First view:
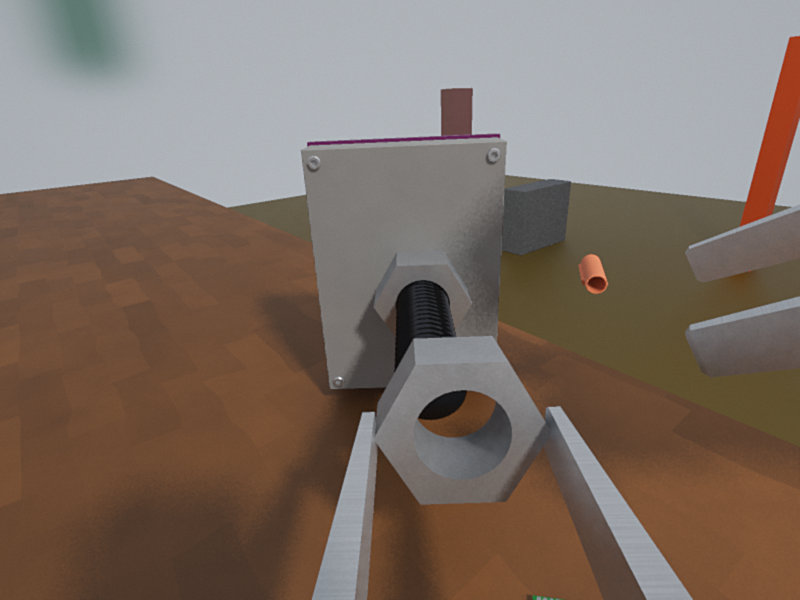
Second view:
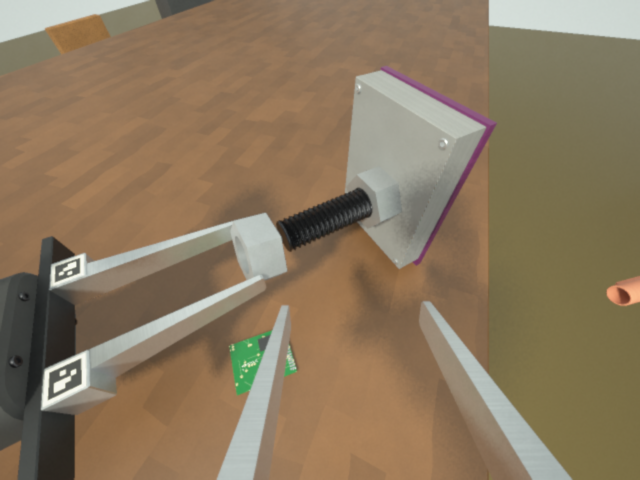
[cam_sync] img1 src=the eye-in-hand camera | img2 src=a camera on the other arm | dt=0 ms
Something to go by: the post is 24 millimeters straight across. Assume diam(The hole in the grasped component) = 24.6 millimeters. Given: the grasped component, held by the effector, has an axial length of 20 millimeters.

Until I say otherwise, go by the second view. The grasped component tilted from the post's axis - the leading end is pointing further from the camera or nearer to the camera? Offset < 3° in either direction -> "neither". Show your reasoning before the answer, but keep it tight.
If it were straight, the grasped component would be seen about 82° from end-on
It's seen about 74° from end-on
Its tail end leans 82 - 74 = 8° nearer to the camera, so its leading end points further from the camera
So: Further
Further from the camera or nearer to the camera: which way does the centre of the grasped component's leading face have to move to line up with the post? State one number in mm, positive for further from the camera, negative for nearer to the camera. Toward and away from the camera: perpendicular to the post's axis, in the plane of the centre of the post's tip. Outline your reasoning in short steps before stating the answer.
The second view: leading end at (272, 245), post at (282, 237)
The first view: leading end at (453, 399), post at (430, 392)
Let g be the gap along the axis, d the offset away from the second view's camera, and s the offset downward in the second view
s ≈ 2.5 mm
In the second view it looks 8.2 mm out along the axis: 0.98 g + 0.19 d = 8.2
In the first view it looks 6.4 mm across the axis (right is positive): -0.66 d + 0.75 s = 6.4
Solving: g = 9.7 mm, d = -6.9 mm
So: +6.9
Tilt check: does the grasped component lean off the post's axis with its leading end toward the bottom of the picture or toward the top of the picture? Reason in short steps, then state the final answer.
Leading end at (272, 245)
20 mm back along its center line: (242, 255)
If it were straight, that would be at (243, 258)
The difference has a component of 3.4 px toward the top of the picture
At about 1.61 px/mm, that's 3.4 / 1.61 = 2.1 mm
Its tail end leans asin(2.1 / 20) = 6° that way, so its leading end points toward the bottom of the picture
So: Down
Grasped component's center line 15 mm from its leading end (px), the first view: (459, 425)
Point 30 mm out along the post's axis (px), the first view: (437, 460)
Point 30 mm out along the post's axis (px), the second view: (240, 255)
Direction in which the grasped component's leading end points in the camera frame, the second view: [0.85, -0.28, 0.45]
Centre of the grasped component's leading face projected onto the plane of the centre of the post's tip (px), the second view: (286, 239)
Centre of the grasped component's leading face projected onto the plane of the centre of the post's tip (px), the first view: (450, 381)
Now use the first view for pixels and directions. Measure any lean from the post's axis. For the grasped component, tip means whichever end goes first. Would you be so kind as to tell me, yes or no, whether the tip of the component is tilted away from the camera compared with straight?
Yes
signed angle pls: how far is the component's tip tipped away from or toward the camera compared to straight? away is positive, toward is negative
+10°
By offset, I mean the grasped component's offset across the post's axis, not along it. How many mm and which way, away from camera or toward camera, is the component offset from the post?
3.2 mm toward the camera.
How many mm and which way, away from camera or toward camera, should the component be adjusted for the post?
3.2 mm away from the camera.
